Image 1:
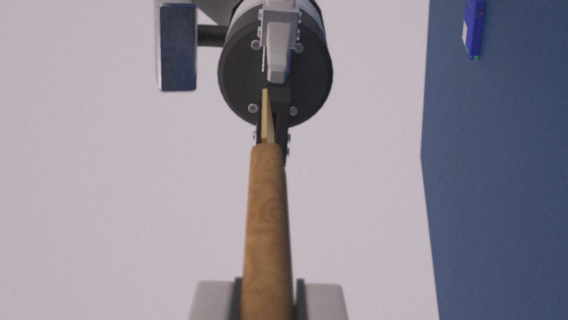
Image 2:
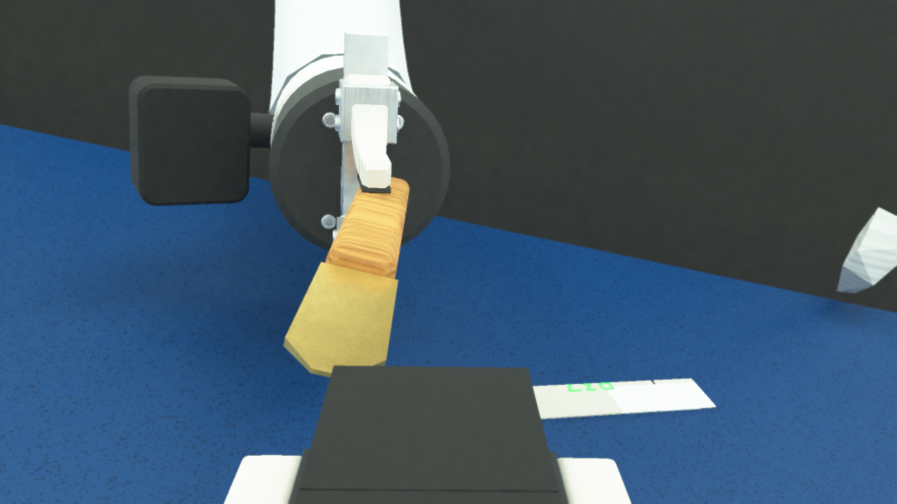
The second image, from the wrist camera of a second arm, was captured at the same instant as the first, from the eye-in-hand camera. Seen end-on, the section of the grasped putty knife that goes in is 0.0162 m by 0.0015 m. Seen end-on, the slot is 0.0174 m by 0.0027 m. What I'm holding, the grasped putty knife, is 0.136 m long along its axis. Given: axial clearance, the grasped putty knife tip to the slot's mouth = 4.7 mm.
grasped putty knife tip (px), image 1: (268, 101)
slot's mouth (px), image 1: (272, 133)
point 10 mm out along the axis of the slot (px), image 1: (271, 144)
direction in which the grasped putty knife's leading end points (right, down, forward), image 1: [-0.03, -0.47, 0.88]
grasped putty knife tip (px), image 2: (328, 374)
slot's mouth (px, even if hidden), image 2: (430, 405)
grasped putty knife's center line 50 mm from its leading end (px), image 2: (359, 272)
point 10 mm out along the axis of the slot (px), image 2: (431, 374)
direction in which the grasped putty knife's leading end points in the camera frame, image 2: [0.01, 0.28, -0.96]
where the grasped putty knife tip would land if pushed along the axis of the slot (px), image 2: (324, 389)
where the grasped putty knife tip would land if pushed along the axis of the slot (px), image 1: (268, 97)
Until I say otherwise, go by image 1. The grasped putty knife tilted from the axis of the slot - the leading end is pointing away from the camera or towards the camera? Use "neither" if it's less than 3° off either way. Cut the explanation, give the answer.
neither
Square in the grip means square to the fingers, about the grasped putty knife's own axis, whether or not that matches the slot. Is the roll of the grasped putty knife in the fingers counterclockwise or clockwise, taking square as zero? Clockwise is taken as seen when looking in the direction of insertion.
counterclockwise
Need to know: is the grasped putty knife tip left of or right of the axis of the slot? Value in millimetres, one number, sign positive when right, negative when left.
-2.1
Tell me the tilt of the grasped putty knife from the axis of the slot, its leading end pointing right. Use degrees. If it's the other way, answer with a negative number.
-1.3
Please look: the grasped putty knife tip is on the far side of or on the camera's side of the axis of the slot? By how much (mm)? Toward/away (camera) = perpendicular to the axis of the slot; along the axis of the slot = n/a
camera's side, 15.2 mm
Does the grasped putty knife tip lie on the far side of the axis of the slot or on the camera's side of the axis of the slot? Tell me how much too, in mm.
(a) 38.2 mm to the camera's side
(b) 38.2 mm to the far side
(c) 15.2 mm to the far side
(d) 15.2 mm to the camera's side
d
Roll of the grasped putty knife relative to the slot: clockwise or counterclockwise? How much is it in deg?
counterclockwise, 13.0°
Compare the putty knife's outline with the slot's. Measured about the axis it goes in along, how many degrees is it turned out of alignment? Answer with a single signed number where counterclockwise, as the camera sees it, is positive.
+13.0 degrees
